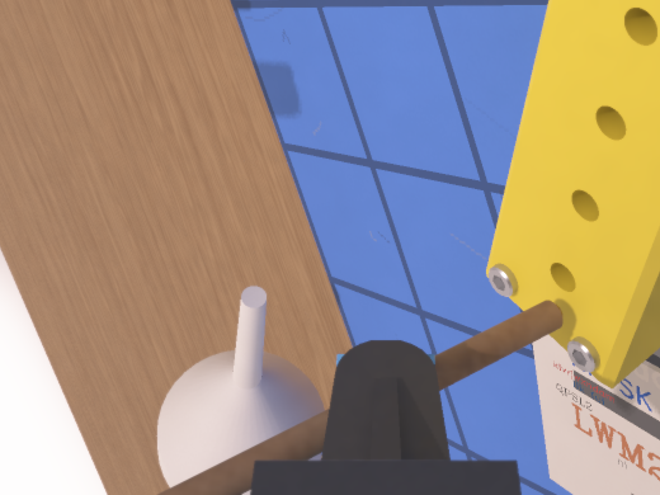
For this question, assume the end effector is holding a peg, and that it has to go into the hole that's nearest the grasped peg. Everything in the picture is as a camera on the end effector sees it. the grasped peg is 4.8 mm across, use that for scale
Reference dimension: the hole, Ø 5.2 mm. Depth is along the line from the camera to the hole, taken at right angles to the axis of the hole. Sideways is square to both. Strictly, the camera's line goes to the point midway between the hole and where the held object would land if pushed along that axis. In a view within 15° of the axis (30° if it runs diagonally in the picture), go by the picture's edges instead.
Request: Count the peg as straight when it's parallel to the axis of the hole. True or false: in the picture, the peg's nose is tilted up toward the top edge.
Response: False
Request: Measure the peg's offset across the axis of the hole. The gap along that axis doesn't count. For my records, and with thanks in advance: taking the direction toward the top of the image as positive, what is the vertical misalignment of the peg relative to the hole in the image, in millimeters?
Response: -4 mm
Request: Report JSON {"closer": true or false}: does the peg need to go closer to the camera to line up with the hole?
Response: {"closer": true}
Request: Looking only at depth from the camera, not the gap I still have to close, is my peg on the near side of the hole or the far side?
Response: It's on the far side.
